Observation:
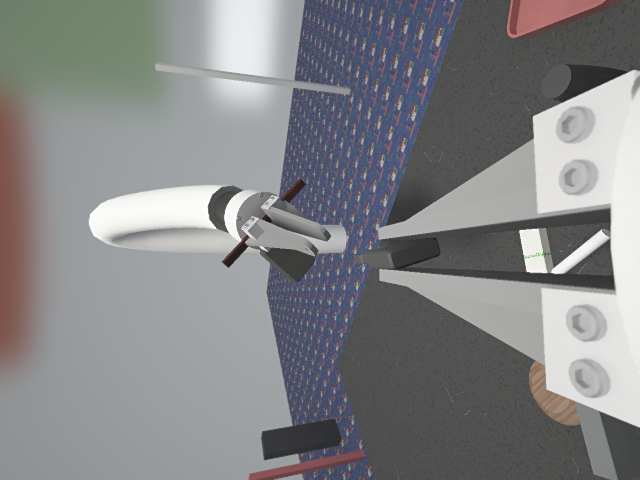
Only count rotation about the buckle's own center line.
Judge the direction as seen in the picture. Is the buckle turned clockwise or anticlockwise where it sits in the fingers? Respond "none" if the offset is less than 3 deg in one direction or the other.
Anticlockwise

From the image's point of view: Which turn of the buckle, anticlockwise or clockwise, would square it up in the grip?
Clockwise

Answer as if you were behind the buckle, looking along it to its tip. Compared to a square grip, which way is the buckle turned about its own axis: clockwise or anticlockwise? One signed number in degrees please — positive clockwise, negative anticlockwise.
-15
